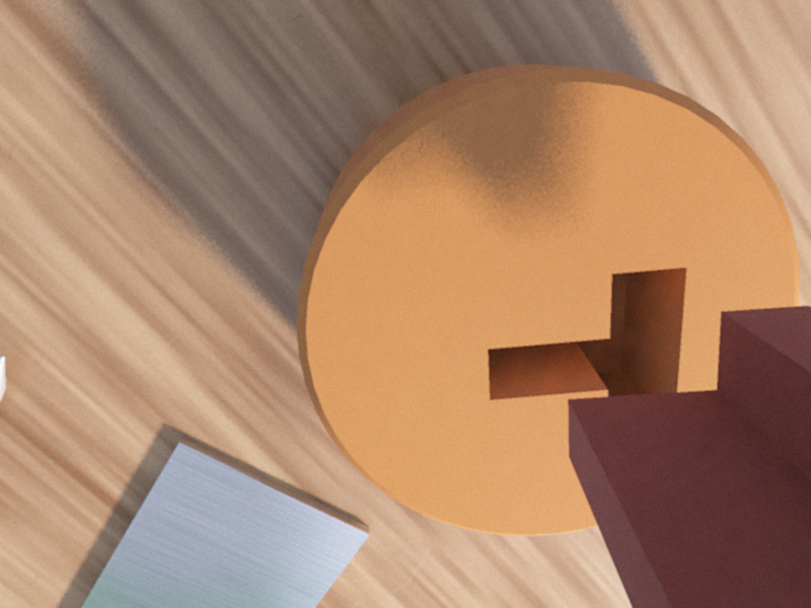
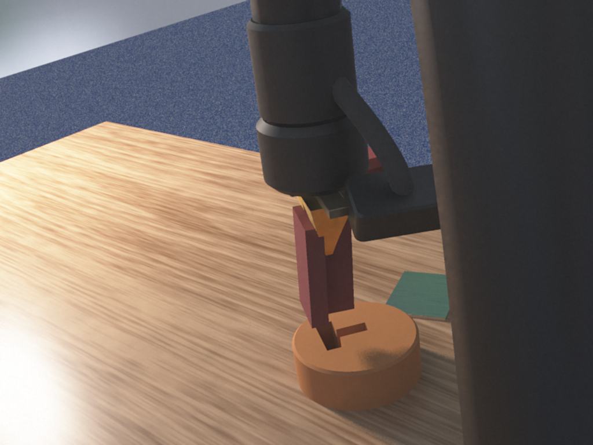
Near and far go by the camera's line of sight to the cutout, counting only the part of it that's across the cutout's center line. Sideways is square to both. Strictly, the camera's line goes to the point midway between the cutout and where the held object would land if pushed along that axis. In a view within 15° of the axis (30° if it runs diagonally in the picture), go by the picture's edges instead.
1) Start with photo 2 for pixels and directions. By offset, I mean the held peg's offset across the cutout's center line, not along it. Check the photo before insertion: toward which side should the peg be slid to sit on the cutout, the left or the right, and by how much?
The right, 8.5 mm
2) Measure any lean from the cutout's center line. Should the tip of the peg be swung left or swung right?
It should be swung right.
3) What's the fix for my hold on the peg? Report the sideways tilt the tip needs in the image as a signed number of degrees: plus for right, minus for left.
4°
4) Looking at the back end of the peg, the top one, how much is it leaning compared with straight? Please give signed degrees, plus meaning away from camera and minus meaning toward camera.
-4°
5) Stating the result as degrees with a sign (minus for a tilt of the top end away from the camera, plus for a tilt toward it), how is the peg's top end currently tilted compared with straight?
+4°
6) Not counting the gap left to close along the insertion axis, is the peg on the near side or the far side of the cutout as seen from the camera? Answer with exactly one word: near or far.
near
